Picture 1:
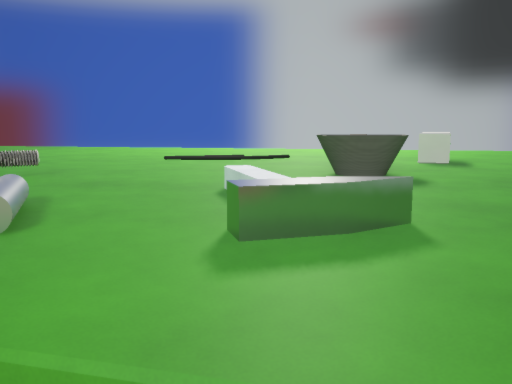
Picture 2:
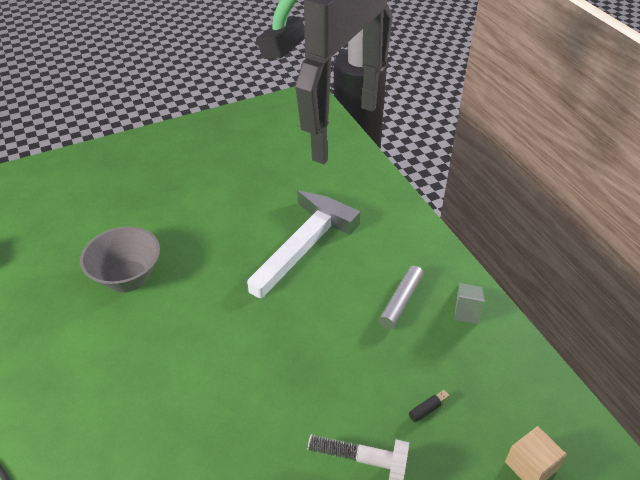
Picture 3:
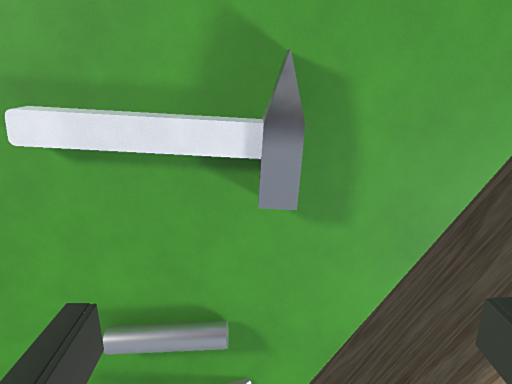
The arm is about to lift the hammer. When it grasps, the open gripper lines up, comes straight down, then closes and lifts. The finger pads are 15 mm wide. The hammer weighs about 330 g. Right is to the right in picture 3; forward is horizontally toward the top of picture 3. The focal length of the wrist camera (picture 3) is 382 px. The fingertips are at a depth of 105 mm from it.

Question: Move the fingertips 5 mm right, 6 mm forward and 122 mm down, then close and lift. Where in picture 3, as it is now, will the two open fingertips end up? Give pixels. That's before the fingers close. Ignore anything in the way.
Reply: (188, 178) and (370, 176)

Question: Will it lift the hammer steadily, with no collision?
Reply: No
